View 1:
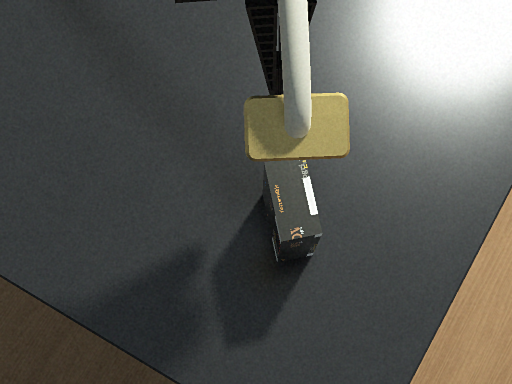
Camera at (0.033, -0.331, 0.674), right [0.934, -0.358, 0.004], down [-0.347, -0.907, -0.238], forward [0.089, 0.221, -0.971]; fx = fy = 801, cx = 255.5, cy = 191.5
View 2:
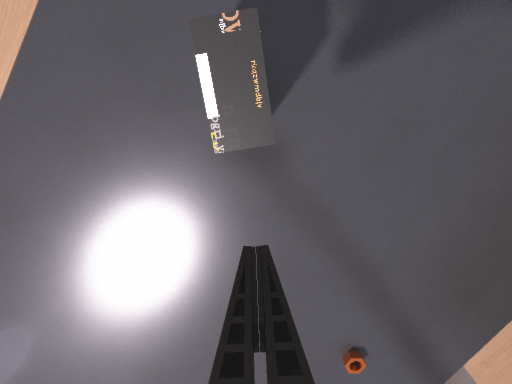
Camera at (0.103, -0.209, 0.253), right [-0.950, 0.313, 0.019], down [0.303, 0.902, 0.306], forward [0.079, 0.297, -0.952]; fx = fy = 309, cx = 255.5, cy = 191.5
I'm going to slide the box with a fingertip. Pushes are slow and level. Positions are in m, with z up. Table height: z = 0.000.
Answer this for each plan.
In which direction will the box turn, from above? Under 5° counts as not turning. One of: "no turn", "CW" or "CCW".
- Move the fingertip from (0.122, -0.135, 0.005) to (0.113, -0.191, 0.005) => no turn
